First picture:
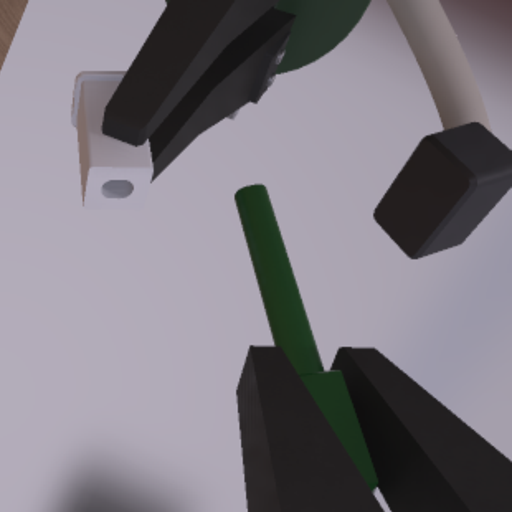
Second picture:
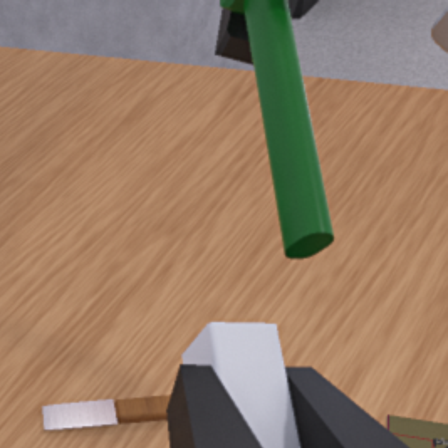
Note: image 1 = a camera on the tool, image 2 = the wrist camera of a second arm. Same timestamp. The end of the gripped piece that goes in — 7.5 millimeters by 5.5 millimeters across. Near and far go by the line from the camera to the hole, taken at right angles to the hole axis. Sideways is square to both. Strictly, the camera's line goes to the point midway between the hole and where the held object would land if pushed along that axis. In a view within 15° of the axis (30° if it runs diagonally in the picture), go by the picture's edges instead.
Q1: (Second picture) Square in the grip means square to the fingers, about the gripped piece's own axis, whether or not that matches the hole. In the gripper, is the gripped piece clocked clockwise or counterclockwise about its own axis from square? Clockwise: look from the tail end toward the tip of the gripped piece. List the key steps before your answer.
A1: Across its tip, its midline runs from [290, 258] to [328, 233]
Square in the fingers, that would run from [296, 259] to [321, 232]
So it's rolled about 17° counterclockwise
Final answer: counterclockwise
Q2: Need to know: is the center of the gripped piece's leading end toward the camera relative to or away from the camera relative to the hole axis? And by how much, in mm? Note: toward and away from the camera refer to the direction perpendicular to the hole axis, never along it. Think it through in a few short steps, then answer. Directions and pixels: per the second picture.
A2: The second picture: tip at [308, 246], hole at [226, 341]
The first picture: tip at [250, 194], hole at [117, 189]
Let g be the gap along the axis, d the offset away from the second picture's camera, and s the offset to the right in the second picture
s ≈ 15.4 mm
In the second picture it looks 12.6 mm out along the axis: 0.91 g - 0.42 d + 0.02 s = 12.6
In the first picture it looks 31.2 mm across the axis (right is positive): -0.72 d + 0.69 s = 31.2
Solving: g = 0.3 mm, d = -28.6 mm
Final answer: toward, 28.6 mm
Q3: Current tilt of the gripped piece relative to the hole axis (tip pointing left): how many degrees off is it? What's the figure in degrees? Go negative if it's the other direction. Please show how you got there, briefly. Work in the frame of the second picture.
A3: Tip at [308, 246]
50 mm back along its center line: [267, 19]
If it were straight, that would be at [257, 18]
The difference has a component of 11.1 px right
At about 6.39 px/mm, that's 11.1 / 6.39 = 1.7 mm
Its tail end leans asin(1.7 / 50) = 2° that way, so its tip points left
Final answer: 2
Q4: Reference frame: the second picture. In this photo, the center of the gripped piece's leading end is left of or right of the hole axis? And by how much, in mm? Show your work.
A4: Tip at [308, 246], hole at [226, 341]
Gap along the axis ≈ 0.3 mm
Pushed straight in, it lands at [309, 247]
Its miss has a component of 96.9 px right
Scale that way ≈ 6.29 px/mm
Offset = 96.9 / 6.29 = 15.4 mm
Final answer: right, 15.4 mm
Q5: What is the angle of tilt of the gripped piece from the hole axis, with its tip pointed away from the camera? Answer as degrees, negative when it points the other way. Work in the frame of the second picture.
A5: -1
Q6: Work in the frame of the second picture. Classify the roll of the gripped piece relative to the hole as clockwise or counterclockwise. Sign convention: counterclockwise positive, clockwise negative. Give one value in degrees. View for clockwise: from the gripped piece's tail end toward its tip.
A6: 17
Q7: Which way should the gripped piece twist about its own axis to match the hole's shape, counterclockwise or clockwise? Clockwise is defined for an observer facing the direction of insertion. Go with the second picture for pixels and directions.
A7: clockwise
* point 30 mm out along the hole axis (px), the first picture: [128, 284]
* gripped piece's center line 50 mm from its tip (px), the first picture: [299, 359]
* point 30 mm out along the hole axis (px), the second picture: [206, 217]
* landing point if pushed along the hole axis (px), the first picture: [250, 193]
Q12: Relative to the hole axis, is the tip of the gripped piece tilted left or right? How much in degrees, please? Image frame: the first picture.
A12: left, 1 degree
